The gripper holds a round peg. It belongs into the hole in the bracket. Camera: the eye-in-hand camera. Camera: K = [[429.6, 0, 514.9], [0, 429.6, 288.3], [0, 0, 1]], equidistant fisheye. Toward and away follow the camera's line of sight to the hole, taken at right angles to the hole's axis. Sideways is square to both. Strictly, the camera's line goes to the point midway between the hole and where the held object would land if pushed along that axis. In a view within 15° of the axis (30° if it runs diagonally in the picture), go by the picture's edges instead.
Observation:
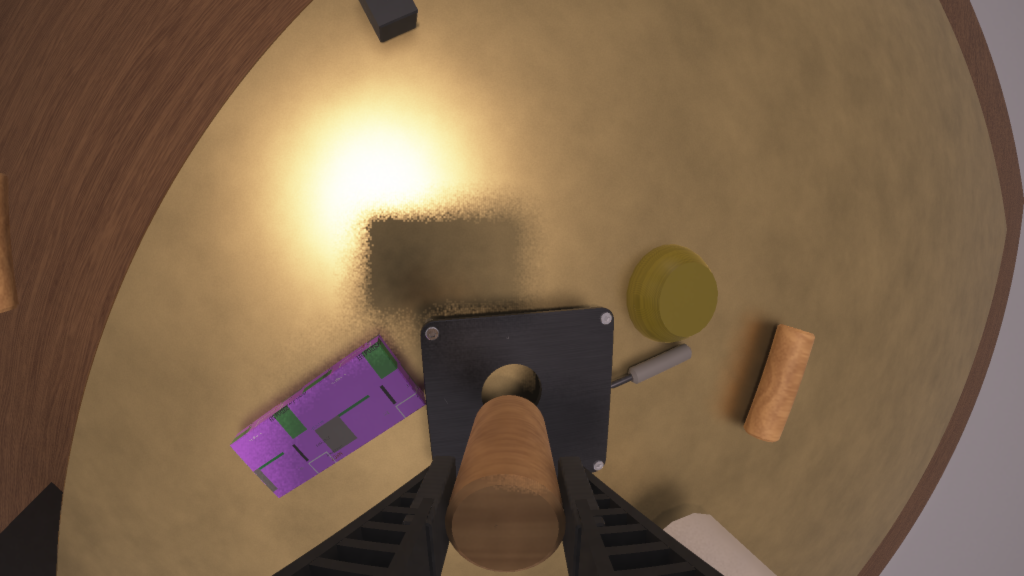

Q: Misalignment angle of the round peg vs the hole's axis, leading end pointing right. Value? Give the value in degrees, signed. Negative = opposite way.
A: 9
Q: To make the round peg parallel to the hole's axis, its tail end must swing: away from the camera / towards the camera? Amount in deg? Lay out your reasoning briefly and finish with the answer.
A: Leading end at (509, 427)
50 mm back along its center line: (507, 475)
If it were straight, that would be at (545, 493)
The difference has a component of 30.3 px towards the camera
At about 2.32 px/mm, that's 30.3 / 2.32 = 13.1 mm
Its tail end leans asin(13.1 / 50) = 15° that way, so its leading end points away from the camera
Final answer: away, 15°
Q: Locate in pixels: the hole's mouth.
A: (512, 393)
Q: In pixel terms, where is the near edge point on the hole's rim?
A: (498, 368)
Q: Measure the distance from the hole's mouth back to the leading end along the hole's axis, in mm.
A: 30.8 mm
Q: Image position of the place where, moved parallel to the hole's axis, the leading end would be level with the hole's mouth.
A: (494, 399)
